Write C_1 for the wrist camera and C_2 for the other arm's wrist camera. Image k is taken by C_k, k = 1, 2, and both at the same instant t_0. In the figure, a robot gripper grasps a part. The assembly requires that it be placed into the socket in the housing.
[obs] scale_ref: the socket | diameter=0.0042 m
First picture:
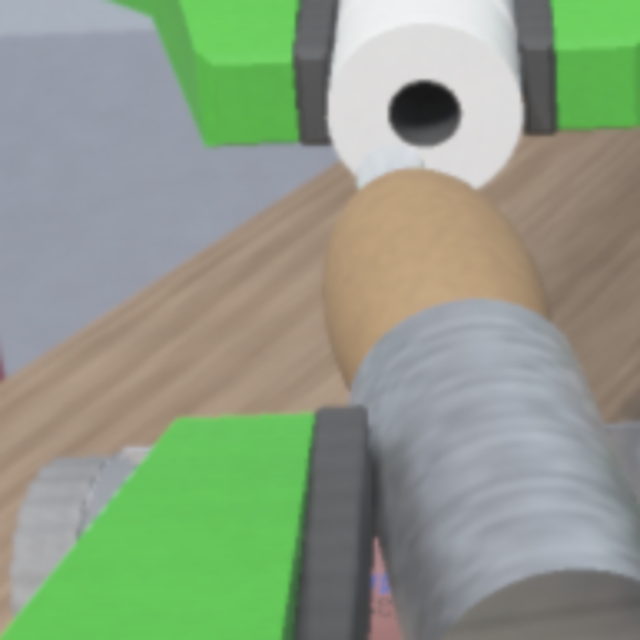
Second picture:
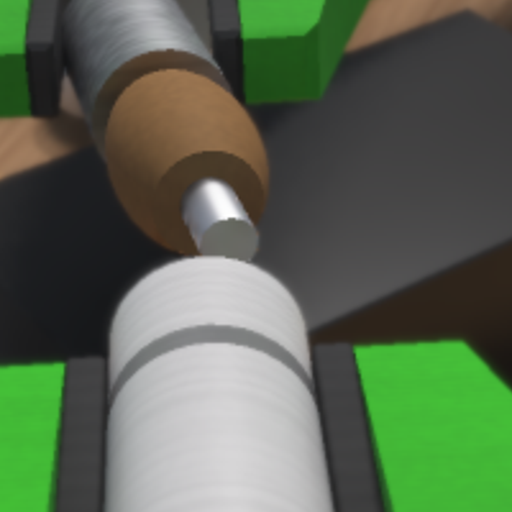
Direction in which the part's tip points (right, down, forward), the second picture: [0.15, 0.38, -0.91]
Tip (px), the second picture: x=229, y=244
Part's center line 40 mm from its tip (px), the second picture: x=125, y=44
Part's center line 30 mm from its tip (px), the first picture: x=498, y=501
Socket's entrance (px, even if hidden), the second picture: x=208, y=343
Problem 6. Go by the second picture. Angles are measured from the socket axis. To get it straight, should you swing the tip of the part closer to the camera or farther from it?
farther
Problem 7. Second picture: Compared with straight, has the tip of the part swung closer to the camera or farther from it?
closer
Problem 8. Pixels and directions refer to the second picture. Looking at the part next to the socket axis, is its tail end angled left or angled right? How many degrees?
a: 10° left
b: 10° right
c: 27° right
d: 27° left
a
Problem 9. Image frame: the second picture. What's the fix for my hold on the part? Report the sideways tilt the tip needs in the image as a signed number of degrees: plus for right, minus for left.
-10°
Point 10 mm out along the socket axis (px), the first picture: x=422, y=190
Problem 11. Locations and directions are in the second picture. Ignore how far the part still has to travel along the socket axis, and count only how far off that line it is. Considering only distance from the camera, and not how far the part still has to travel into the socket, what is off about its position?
It is too close to the camera
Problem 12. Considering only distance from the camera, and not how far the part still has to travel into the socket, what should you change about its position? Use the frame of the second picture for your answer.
Move it farther from the camera
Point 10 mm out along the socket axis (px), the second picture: x=203, y=260
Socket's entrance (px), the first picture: x=424, y=113
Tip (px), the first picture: x=390, y=174
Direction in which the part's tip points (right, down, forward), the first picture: [-0.16, -0.45, 0.88]
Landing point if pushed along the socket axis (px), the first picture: x=394, y=99
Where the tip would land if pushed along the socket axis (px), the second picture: x=236, y=326
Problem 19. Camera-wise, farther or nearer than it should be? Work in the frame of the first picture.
Nearer
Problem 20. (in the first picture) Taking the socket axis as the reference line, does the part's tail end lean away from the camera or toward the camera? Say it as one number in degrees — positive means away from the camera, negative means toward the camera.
+2
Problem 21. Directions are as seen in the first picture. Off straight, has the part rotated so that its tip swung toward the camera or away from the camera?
Toward the camera
